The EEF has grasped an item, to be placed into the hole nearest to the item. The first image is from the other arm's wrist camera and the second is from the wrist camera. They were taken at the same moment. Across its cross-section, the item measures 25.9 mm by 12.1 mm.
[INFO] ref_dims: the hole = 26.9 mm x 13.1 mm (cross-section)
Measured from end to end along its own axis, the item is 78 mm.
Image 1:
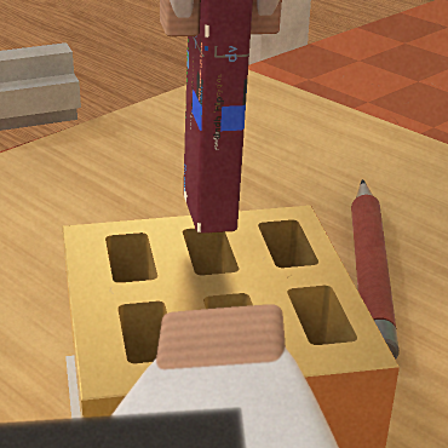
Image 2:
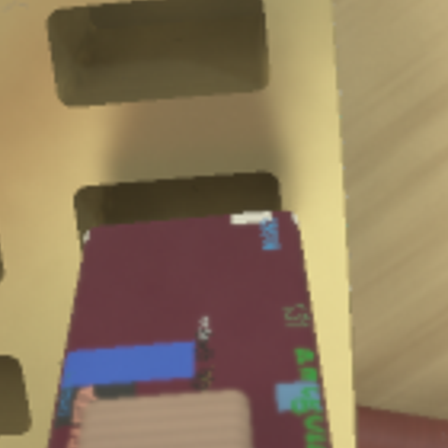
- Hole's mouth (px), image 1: (209, 249)
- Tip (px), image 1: (209, 212)
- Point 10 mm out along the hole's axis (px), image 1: (210, 220)
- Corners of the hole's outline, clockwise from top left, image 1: (181, 229), (222, 225), (240, 271), (195, 276)
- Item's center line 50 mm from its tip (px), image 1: (217, 42)
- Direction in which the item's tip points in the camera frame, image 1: [-0.02, 0.81, 0.59]
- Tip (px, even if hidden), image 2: (195, 260)
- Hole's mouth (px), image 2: (179, 224)
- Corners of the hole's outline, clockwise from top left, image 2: (71, 187), (278, 170), (285, 263), (84, 278)
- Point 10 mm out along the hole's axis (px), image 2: (176, 256)
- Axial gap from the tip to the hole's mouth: 11.4 mm
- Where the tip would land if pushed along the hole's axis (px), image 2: (198, 224)
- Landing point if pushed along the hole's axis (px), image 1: (208, 245)

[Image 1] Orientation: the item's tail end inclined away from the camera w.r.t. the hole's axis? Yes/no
Yes

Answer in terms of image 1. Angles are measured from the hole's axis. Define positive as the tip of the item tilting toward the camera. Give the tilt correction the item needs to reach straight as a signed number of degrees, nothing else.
-2

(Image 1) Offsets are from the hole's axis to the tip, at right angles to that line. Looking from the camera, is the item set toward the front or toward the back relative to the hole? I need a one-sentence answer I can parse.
It is set toward the back.

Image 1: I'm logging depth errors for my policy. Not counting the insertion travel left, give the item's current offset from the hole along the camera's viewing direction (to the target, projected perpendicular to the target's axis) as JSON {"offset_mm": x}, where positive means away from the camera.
{"offset_mm": 2.4}

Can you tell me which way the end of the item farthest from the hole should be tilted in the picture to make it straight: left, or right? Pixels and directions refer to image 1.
Left

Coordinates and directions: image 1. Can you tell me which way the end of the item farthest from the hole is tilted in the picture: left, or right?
Right
